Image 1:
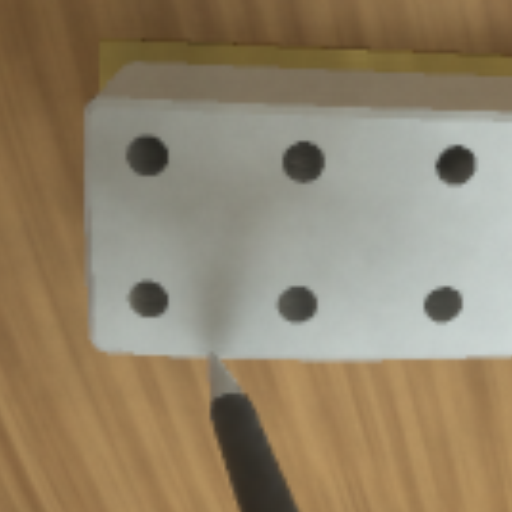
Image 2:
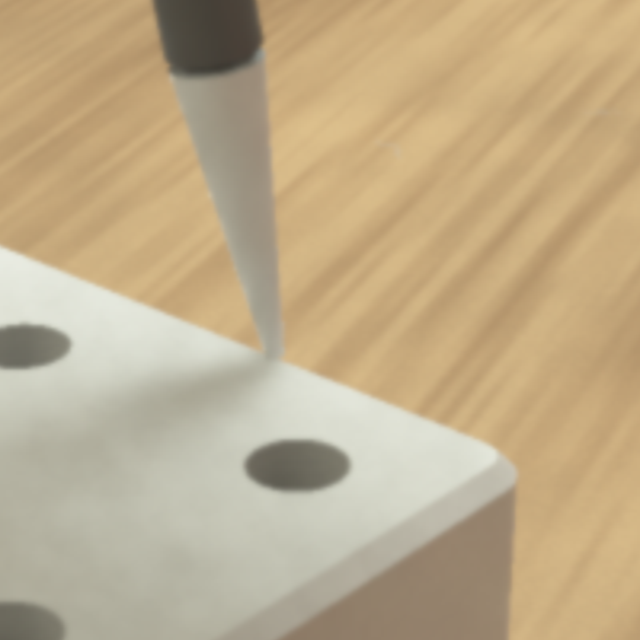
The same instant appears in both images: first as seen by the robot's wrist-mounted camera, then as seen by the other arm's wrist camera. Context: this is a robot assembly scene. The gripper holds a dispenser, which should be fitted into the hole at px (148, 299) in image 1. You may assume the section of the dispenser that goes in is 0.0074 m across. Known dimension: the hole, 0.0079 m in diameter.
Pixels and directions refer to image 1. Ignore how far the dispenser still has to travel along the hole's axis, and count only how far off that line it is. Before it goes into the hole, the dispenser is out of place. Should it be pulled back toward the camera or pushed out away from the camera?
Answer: Pulled back
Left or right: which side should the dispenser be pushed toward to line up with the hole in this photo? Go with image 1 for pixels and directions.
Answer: left
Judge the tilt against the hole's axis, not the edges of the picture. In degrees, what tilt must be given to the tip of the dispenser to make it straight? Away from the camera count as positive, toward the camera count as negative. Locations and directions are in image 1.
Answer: -7°
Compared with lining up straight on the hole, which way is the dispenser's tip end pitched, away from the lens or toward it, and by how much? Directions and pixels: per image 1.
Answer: Away from the lens, 7°
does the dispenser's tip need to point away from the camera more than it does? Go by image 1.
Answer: no
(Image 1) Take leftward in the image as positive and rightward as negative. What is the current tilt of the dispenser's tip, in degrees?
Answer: 9°
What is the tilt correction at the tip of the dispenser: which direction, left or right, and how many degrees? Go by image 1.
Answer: Right, 9°
